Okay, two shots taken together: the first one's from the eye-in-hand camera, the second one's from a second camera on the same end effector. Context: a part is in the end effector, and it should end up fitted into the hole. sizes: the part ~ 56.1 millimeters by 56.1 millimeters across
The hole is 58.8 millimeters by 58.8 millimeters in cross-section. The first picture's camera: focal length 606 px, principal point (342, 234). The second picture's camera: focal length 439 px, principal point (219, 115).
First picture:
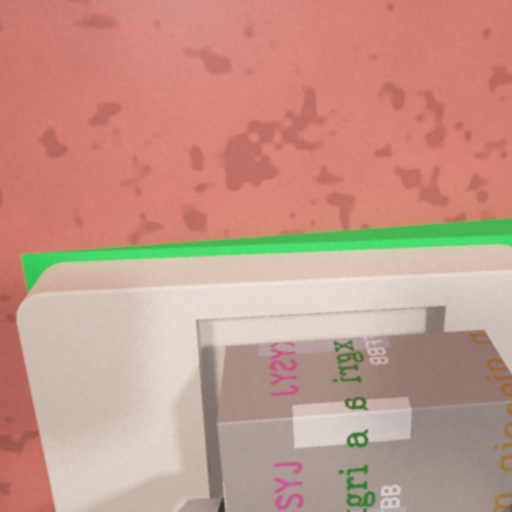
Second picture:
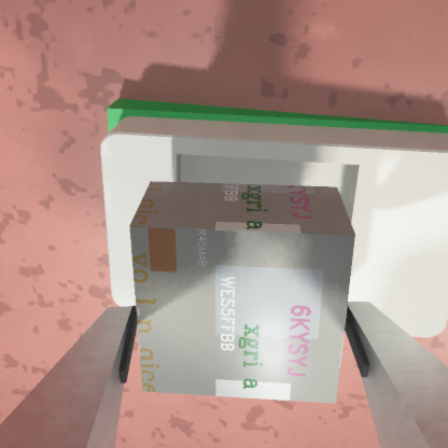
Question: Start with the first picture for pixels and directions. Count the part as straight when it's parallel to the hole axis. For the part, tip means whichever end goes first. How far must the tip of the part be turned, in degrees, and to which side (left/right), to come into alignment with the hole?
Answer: 2 degrees, left
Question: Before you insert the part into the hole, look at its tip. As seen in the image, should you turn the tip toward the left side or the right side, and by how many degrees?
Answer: The left side, 2 degrees
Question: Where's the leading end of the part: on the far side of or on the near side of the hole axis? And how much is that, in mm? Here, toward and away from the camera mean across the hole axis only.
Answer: near side, 0.5 mm
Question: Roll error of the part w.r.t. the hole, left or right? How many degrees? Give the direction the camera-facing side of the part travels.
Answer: left, 1 degree
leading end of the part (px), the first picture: (356, 439)
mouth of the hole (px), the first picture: (323, 415)
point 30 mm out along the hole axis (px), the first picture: (341, 509)
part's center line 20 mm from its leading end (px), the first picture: (369, 507)
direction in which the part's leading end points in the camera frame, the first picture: [-0.11, -0.38, 0.92]
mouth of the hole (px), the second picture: (261, 236)
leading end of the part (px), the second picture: (241, 261)
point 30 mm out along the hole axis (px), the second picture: (260, 299)
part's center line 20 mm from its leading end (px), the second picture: (239, 307)
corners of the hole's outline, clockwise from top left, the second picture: (176, 153), (359, 165), (339, 312), (178, 297)
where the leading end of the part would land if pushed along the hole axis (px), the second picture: (243, 239)
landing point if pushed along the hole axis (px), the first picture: (348, 407)
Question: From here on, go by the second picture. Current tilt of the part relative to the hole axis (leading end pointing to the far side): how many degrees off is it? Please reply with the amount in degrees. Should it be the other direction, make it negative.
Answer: 1
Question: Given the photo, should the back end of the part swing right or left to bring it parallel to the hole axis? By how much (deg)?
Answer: left, 2 degrees
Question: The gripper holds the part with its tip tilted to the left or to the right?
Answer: The tip is tilted to the left.
